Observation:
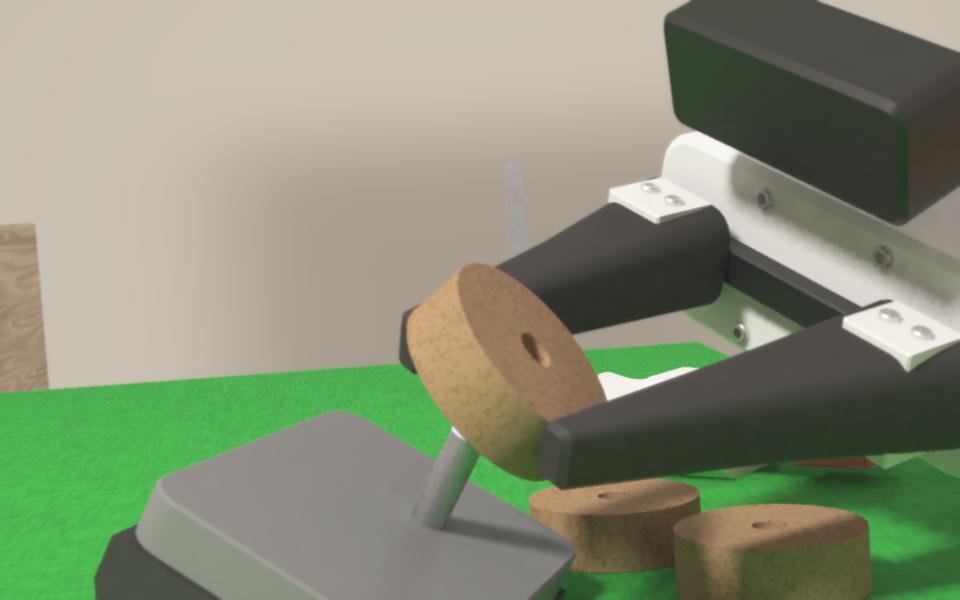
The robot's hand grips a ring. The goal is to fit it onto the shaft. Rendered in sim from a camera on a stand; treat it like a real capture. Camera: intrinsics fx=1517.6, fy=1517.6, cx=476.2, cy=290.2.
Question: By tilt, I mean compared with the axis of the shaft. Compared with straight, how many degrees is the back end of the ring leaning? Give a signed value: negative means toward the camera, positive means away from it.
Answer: -9°
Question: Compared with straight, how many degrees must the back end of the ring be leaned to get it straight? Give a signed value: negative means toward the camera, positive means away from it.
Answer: +9°
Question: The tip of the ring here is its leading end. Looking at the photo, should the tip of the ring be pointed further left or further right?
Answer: It should be pointed further right.
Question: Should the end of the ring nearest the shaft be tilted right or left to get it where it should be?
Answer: right
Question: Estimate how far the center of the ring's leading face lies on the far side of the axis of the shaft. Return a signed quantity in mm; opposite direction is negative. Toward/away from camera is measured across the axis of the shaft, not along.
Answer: -10
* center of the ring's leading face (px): [484, 392]
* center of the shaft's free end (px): [469, 435]
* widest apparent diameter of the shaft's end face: 37 px
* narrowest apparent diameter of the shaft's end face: 12 px
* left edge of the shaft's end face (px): [452, 427]
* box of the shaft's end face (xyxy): [452, 426, 485, 445]
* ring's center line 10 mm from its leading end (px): [521, 361]
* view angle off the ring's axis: 66 degrees
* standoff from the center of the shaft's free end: 13 mm
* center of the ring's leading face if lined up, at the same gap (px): [495, 381]
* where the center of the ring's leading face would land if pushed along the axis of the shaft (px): [456, 448]
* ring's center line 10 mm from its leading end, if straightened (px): [506, 346]
